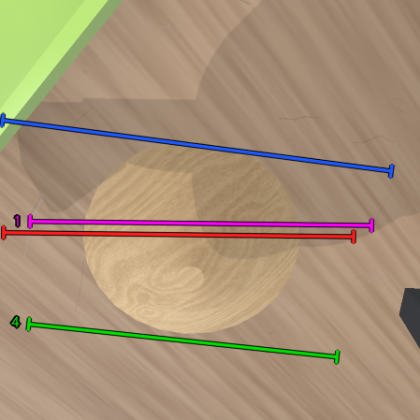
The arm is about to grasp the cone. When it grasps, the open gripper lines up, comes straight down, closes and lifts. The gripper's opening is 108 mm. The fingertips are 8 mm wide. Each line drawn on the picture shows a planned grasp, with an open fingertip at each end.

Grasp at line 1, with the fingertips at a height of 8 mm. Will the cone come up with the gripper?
No
